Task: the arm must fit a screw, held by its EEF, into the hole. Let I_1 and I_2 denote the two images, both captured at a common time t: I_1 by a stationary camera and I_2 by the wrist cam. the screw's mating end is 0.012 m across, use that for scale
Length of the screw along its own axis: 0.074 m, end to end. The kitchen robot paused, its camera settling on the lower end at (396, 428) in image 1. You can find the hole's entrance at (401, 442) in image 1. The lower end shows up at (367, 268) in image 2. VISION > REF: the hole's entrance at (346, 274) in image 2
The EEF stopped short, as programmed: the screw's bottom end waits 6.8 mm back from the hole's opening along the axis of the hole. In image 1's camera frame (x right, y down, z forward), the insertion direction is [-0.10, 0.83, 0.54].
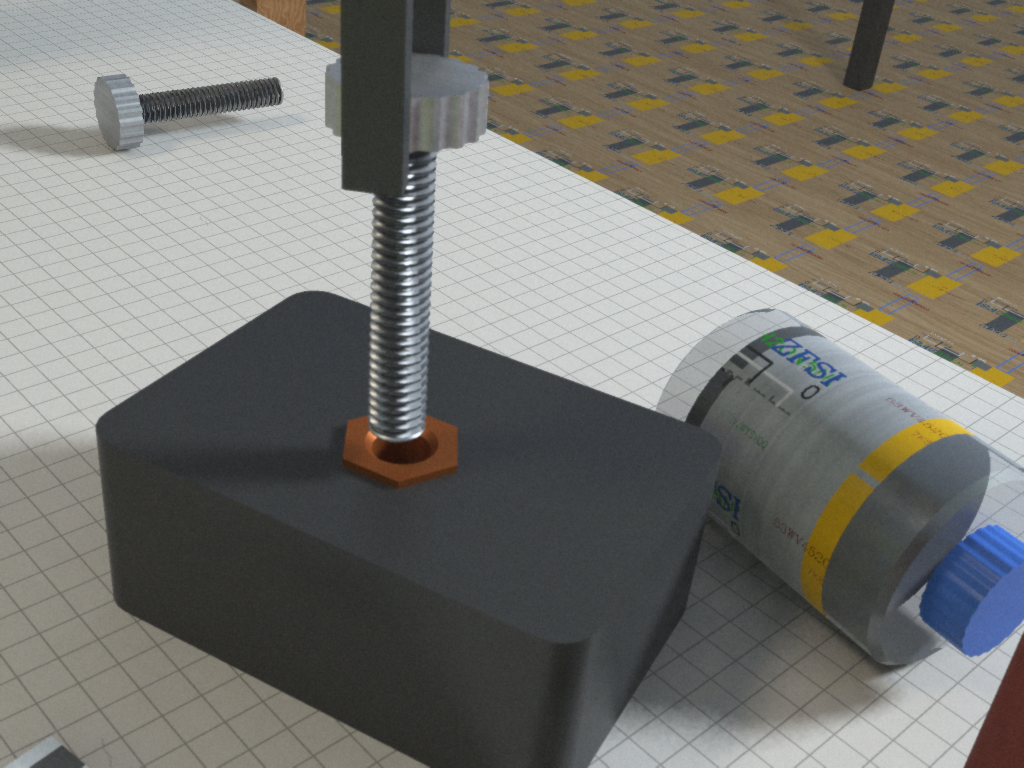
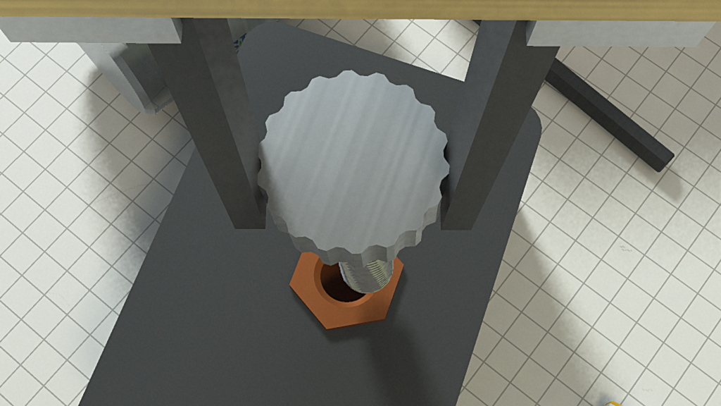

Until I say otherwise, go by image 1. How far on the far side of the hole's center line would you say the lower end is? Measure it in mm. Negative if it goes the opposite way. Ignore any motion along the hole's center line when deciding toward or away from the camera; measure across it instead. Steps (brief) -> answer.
Image 1: lower end at (396, 428), hole at (401, 442)
Image 2: lower end at (367, 268), hole at (346, 274)
Let g be the gap along the axis, d the offset away from image 1's camera, and s the offset to the right in image 1
s ≈ -1.2 mm
In image 1 it looks 2.9 mm out along the axis: 0.81 g + 0.58 d = 2.9
In image 2 it looks 4.7 mm across the axis (right is positive): -0.99 d - 0.17 s = 4.7
Solving: g = 6.8 mm, d = -4.5 mm
Final answer: -4.5
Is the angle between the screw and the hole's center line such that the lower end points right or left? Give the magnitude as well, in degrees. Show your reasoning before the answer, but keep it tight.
Lower end at (396, 428)
30 mm back along its center line: (400, 296)
If it were straight, that would be at (403, 300)
The difference has a component of 3.2 px left
At about 5.21 px/mm, that's 3.2 / 5.21 = 0.6 mm
Its top leans asin(0.6 / 30) = 1° that way, so its lower end points right
Final answer: Right, 1°
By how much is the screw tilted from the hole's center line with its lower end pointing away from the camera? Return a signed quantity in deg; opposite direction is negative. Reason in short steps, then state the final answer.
If it were straight, the screw would be seen about 55° from end-on
It's seen about 58° from end-on
Its top leans 58 - 55 = 3° farther from the camera, so its lower end points closer to the camera
Final answer: -3
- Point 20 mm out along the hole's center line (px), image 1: (406, 362)
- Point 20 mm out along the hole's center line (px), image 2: (346, 251)
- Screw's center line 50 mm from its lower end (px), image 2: (358, 205)
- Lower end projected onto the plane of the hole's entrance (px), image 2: (366, 276)
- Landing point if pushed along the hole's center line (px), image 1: (395, 454)
